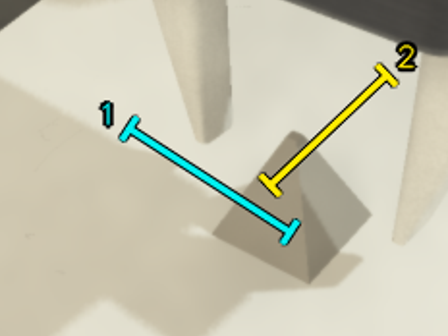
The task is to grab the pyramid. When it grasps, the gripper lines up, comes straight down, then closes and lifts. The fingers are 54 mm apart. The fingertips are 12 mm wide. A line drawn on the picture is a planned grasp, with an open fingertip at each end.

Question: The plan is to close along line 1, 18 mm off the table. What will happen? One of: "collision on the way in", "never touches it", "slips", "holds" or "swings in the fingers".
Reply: never touches it
